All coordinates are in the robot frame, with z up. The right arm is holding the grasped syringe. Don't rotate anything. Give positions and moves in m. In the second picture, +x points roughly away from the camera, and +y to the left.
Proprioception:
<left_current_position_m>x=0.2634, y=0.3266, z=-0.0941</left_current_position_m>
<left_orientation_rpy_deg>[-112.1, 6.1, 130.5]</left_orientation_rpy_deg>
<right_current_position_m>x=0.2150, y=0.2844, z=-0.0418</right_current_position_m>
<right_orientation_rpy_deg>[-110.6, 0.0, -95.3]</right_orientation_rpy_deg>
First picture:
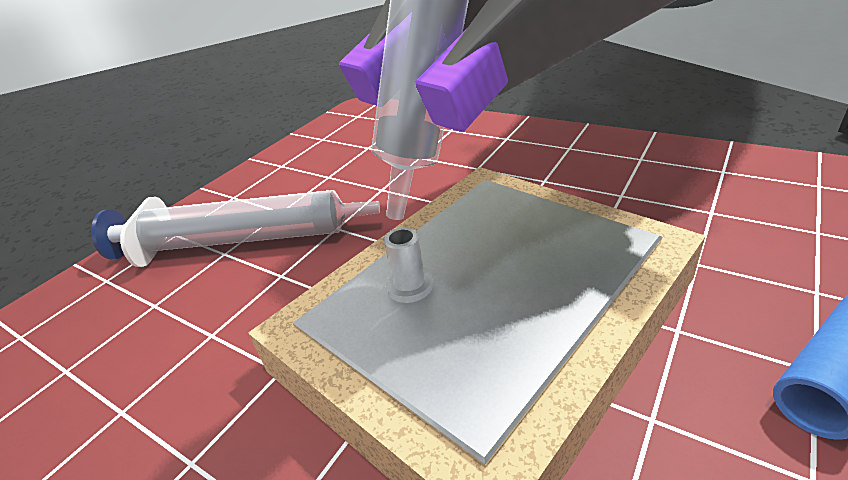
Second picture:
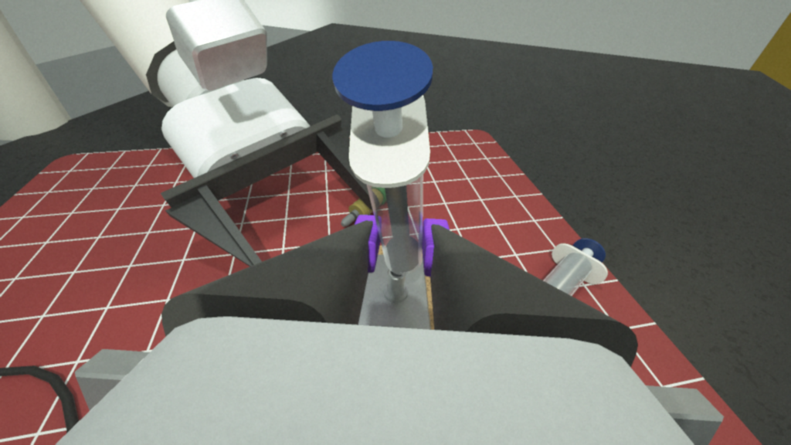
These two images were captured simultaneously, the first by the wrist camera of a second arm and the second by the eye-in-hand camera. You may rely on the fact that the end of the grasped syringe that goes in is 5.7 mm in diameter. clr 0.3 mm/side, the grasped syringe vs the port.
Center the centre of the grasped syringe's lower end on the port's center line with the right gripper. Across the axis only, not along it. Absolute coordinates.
x=0.2176, y=0.2883, z=-0.0418
